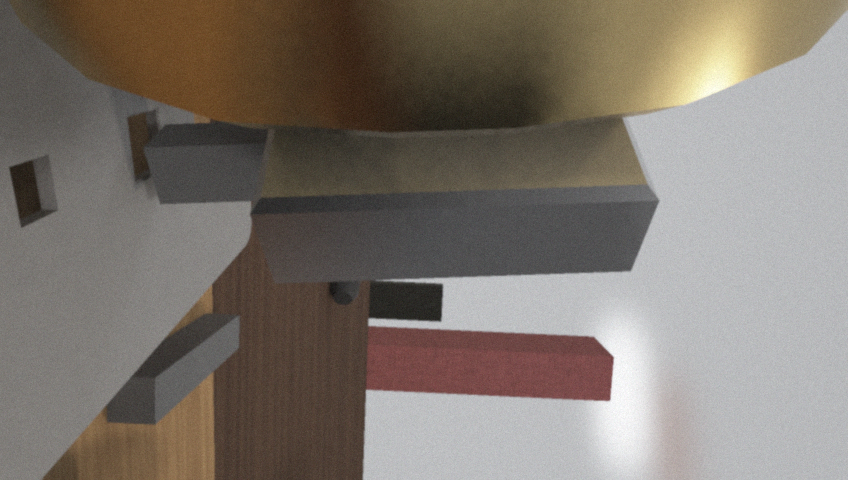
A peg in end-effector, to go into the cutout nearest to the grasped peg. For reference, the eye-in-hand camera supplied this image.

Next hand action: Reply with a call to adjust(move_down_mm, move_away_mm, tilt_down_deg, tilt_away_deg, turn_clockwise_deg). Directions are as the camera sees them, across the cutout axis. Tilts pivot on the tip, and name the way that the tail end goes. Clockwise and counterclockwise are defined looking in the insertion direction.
adjust(-3.0, 1.0, 5, -1, 12)
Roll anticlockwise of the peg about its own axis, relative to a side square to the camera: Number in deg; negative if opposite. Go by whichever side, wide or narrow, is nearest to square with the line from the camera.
24
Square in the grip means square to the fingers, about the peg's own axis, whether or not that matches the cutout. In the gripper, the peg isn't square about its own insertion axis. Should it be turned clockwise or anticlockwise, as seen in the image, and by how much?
anticlockwise, 18°
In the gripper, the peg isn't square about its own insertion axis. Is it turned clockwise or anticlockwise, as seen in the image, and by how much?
clockwise, 18°
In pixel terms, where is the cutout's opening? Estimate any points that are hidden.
[147, 144]
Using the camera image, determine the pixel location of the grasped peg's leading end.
[163, 163]
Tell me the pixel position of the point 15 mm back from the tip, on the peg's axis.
[252, 160]
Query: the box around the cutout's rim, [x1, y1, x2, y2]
[128, 109, 164, 182]
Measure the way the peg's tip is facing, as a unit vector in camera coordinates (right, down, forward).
[-1.00, 0.03, 0.00]
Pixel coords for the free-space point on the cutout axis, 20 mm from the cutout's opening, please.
[265, 150]
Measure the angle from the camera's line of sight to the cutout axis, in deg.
65°
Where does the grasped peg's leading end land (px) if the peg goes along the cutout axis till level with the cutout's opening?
[144, 162]
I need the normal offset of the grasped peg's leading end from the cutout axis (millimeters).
3 mm
